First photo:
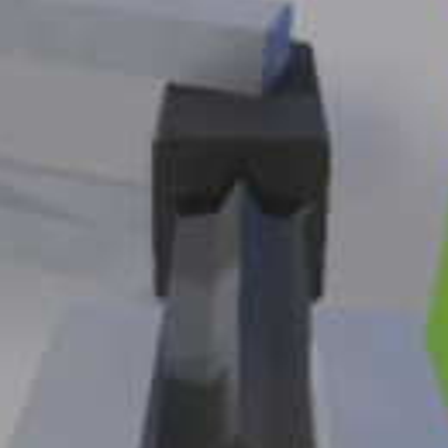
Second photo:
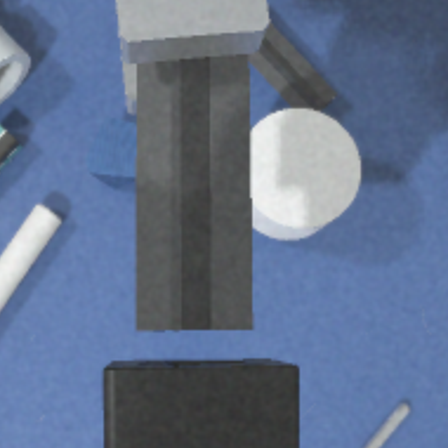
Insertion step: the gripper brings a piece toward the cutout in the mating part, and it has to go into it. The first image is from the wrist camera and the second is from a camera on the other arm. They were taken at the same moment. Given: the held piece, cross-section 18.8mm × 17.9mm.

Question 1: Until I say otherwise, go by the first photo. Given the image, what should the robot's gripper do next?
It's lined up and straight, so guide it straight in.
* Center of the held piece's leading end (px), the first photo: x=239, y=239
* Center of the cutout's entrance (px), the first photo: x=239, y=223
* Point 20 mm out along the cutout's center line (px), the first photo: x=238, y=285
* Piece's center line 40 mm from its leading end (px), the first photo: x=236, y=388
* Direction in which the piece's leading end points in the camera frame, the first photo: [-0.03, -0.33, 0.94]
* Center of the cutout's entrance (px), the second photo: x=196, y=362
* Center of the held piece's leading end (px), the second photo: x=198, y=330
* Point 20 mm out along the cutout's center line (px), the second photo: x=195, y=237
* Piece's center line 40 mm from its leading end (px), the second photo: x=196, y=88
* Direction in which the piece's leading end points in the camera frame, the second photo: [0.01, 1.00, 0.00]
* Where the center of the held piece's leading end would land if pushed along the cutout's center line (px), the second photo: x=198, y=362
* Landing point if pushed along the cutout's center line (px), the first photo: x=239, y=225
